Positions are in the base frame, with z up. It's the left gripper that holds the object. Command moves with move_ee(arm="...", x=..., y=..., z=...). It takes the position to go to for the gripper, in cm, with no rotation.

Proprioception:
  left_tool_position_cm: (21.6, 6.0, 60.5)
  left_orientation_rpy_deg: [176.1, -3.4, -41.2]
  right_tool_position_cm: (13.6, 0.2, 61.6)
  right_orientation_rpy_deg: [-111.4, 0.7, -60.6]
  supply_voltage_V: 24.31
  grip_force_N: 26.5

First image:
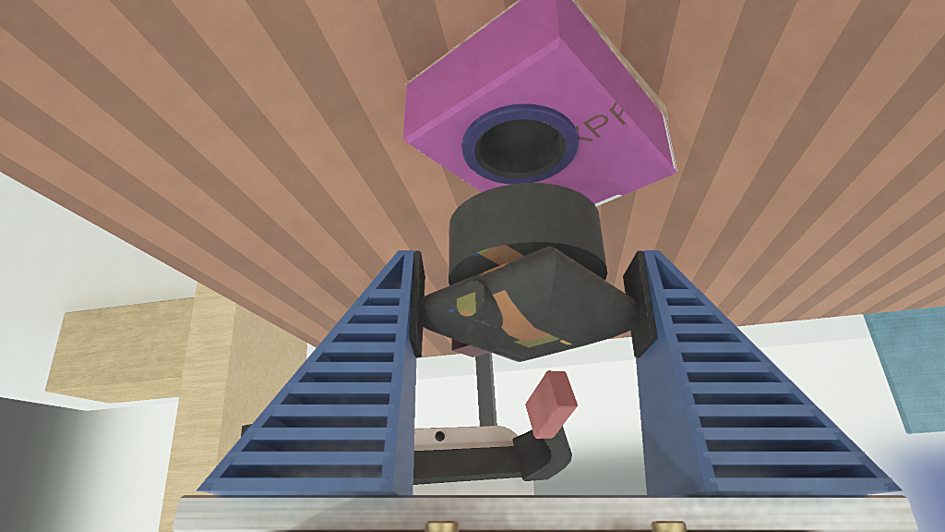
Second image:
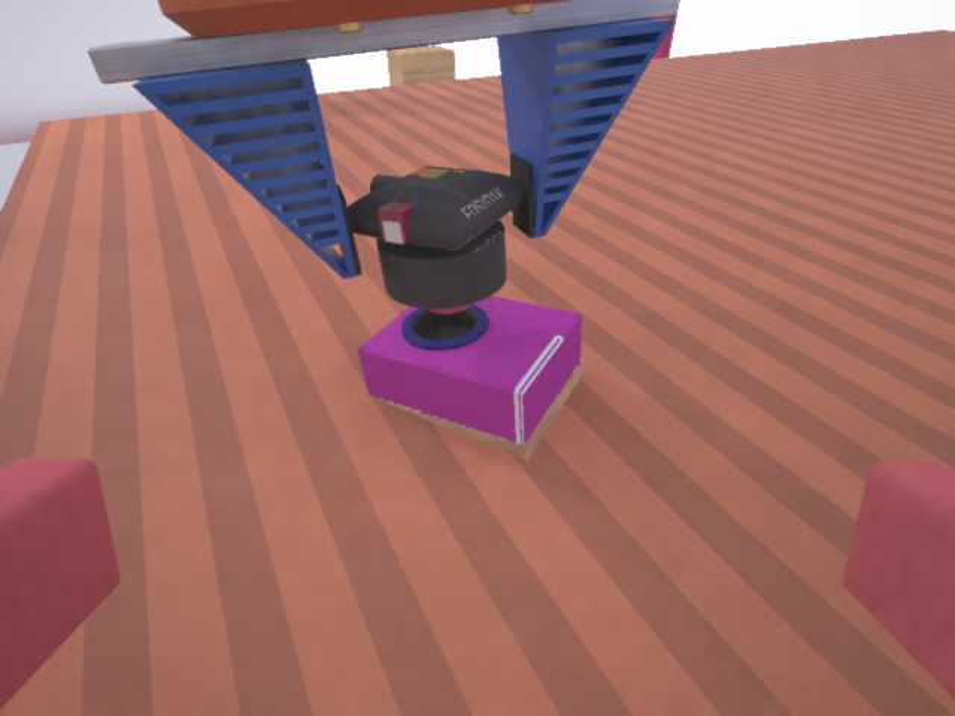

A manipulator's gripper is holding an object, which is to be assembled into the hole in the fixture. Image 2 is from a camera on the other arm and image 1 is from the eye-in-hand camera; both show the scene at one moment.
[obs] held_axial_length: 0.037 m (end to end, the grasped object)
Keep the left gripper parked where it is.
move_ee(arm="left", x=21.6, y=6.0, z=60.5)
